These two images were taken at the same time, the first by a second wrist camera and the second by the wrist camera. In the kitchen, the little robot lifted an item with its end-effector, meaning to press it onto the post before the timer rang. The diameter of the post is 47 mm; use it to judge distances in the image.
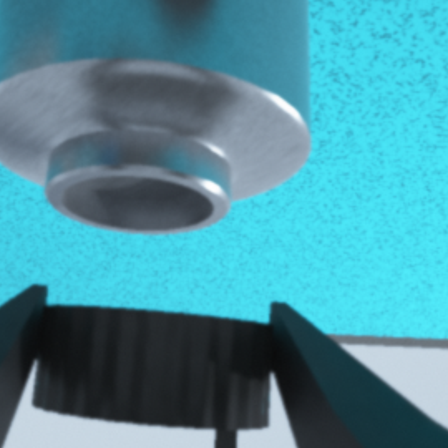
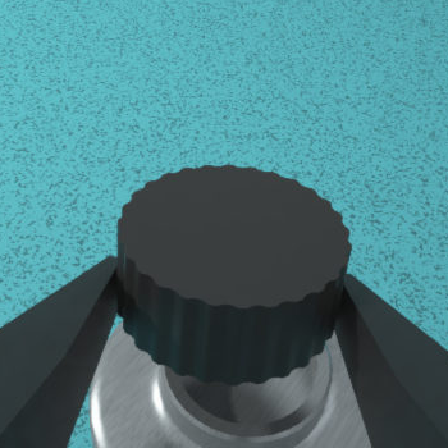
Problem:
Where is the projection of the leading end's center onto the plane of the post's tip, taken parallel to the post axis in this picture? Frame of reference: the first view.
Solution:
(165,204)
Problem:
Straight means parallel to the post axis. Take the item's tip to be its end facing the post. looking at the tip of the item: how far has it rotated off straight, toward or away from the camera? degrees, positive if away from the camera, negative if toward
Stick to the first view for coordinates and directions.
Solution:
-10°
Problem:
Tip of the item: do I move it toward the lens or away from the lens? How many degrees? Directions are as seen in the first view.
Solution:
Away from the lens, 10°
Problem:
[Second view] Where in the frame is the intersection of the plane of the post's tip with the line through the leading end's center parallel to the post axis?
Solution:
(220,363)
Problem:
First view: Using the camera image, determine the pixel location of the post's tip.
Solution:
(137,205)
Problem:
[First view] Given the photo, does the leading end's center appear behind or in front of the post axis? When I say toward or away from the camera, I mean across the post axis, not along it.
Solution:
In front
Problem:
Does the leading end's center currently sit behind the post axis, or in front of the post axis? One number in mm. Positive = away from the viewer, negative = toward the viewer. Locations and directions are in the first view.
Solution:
-2.3
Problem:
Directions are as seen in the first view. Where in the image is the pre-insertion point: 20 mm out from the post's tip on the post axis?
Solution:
(130,283)
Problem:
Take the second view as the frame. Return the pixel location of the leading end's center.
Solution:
(227,298)
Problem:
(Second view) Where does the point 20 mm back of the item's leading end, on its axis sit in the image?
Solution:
(234,233)
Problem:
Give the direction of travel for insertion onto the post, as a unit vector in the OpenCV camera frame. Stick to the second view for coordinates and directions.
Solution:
[-0.06, 0.77, 0.63]
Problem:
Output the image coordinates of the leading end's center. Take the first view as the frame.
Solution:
(158,316)
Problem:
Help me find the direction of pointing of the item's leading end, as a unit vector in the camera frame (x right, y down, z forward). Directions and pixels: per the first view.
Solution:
[0.09, -0.97, 0.24]
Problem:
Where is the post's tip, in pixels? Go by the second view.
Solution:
(246,357)
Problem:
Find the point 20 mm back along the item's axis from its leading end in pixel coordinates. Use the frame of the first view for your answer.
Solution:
(150,405)
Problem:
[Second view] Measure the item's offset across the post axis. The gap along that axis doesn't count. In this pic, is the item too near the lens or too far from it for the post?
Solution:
Too near
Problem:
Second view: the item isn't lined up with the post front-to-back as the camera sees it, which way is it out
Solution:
forward, toward the camera
